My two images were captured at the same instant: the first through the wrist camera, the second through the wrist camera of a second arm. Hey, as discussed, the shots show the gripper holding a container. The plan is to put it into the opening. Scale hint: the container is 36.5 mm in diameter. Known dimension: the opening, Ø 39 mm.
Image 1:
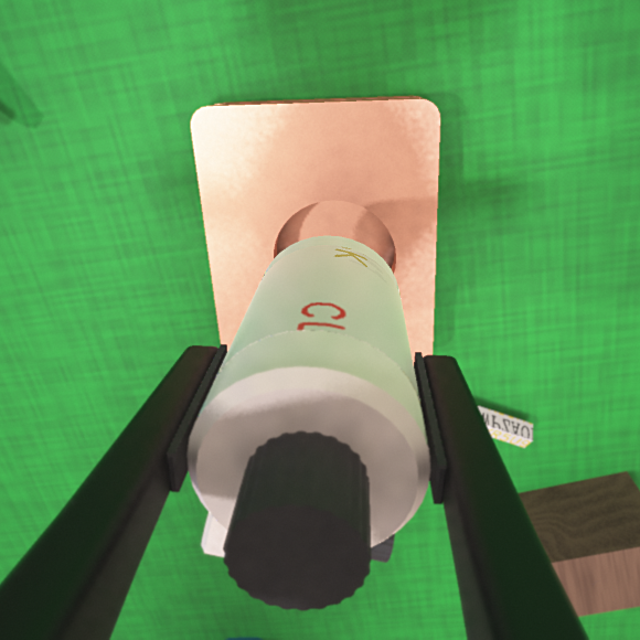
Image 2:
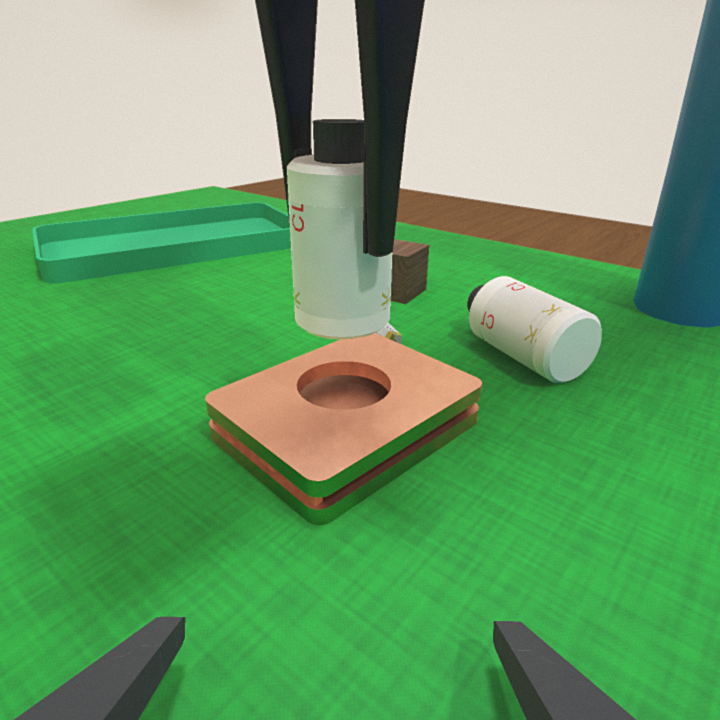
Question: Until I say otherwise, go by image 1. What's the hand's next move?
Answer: It's lined up and straight, so push it straight in.

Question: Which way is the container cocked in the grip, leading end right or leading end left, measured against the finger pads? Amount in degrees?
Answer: 0 degrees
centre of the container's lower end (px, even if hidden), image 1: [329, 298]
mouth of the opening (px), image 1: [334, 259]
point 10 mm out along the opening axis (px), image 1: [333, 272]
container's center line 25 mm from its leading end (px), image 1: [323, 351]
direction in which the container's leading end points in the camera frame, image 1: [0.03, -0.34, 0.94]
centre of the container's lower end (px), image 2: [342, 321]
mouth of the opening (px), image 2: [344, 383]
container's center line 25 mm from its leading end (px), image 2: [342, 258]
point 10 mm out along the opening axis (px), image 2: [343, 362]
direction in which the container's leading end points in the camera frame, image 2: [-0.01, 0.88, 0.47]
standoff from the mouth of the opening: 28.3 mm
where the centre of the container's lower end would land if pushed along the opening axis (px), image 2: [343, 383]
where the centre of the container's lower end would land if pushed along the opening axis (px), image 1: [334, 258]

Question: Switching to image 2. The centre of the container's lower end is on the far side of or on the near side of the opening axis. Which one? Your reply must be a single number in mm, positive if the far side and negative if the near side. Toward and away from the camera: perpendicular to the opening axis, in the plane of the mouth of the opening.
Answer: -0.2

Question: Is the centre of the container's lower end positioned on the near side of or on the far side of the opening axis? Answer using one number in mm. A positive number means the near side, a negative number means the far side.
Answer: 0.2
